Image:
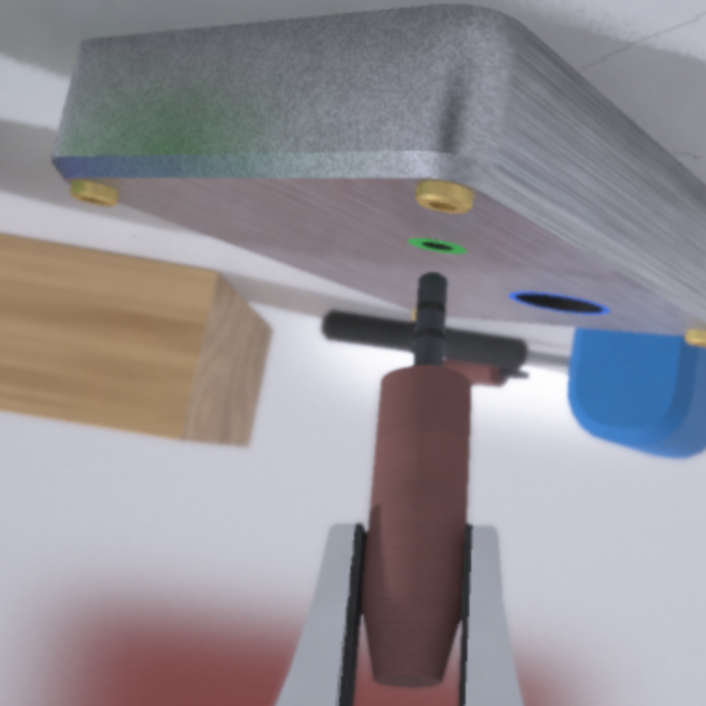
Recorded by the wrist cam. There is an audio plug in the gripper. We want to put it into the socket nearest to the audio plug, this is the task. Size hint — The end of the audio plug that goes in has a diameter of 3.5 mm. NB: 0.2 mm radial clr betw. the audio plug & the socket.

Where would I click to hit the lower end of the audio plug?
[433, 276]

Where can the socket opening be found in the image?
[437, 245]

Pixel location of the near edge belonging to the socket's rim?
[437, 242]

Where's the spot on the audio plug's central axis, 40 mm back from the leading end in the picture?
[411, 623]

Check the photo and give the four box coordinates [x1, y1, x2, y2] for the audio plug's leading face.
[423, 271, 443, 282]

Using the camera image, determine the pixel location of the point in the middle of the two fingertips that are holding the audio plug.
[415, 530]

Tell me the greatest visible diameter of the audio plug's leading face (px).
21 px

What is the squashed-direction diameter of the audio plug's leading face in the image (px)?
10 px

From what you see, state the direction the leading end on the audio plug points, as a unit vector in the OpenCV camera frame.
[0.02, -0.85, 0.53]

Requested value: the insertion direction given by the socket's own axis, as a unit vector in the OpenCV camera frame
[0.16, -0.97, 0.20]

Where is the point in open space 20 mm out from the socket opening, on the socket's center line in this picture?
[407, 416]

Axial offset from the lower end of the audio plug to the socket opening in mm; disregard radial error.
3.3 mm

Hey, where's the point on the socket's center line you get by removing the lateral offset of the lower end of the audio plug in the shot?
[432, 273]

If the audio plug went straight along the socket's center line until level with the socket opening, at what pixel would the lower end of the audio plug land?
[438, 249]

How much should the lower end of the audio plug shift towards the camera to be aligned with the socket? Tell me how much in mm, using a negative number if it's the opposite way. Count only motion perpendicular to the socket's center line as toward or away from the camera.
2.3

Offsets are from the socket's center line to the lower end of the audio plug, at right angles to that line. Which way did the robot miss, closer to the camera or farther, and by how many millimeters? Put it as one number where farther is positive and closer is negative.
+2.3 mm

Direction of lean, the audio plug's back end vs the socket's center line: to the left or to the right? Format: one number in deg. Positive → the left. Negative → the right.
-6

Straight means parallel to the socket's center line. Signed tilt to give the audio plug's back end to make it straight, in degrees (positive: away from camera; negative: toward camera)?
+21°

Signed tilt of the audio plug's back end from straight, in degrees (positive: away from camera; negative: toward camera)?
-21°
